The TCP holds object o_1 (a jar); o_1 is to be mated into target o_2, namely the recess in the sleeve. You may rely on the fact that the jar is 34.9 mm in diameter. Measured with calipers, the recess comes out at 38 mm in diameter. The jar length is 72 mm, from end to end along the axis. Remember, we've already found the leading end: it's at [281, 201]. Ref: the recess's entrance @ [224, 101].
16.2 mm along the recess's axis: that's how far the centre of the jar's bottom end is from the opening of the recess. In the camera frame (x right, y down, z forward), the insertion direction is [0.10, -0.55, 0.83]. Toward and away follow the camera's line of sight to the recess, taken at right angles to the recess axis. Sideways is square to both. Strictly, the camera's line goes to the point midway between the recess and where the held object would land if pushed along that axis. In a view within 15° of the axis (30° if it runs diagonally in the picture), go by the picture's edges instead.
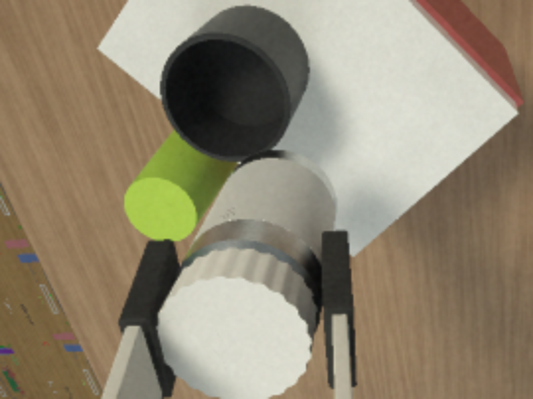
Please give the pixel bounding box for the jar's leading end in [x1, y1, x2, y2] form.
[232, 154, 330, 244]

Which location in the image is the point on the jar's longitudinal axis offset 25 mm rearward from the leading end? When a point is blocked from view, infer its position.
[268, 238]

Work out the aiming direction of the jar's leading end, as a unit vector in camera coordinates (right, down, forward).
[0.04, -0.50, 0.87]

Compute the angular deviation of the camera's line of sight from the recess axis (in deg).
26

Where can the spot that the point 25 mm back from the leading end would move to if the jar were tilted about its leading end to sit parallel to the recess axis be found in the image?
[263, 243]

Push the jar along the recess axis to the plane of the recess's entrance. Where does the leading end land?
[291, 177]

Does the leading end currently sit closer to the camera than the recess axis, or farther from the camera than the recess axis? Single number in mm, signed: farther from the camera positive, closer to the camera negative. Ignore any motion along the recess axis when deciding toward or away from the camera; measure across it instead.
11.4

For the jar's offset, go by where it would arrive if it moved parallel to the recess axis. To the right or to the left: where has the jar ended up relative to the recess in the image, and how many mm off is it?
To the right, 29.9 mm

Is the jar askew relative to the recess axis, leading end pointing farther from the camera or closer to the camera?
farther

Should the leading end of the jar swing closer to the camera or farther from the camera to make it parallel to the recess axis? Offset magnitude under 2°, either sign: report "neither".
closer
